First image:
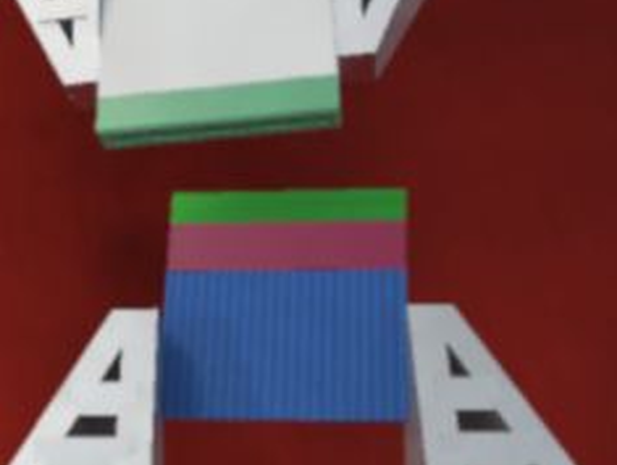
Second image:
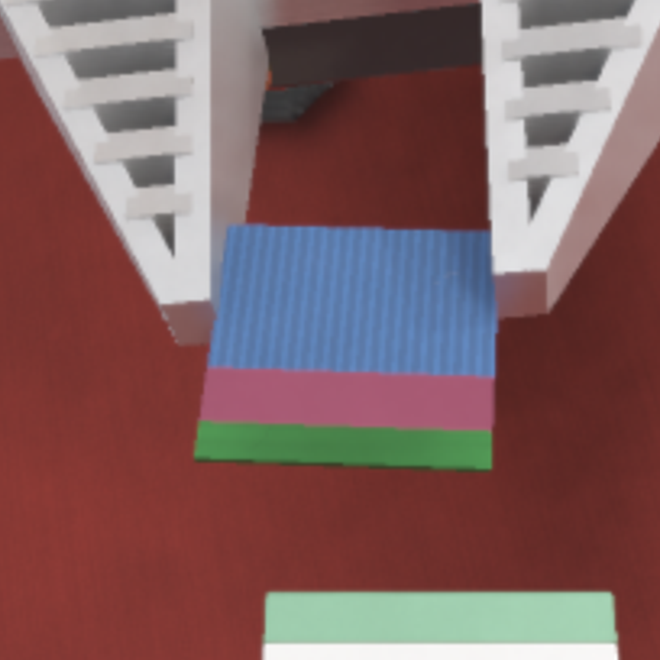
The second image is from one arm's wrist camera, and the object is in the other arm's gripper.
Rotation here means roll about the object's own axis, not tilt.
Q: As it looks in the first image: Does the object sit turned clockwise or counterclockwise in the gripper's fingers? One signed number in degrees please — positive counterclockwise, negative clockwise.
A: 6

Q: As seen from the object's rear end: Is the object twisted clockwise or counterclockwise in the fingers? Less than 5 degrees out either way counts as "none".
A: counterclockwise

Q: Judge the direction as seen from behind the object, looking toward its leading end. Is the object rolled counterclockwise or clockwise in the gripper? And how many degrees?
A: counterclockwise, 6 degrees

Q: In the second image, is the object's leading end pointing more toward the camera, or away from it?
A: toward
